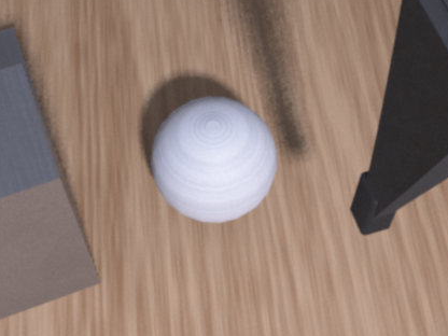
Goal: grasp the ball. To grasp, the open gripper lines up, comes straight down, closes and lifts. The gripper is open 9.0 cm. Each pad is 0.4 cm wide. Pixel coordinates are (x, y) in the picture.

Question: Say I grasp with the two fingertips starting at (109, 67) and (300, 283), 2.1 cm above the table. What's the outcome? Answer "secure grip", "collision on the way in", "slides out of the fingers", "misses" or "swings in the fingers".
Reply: secure grip
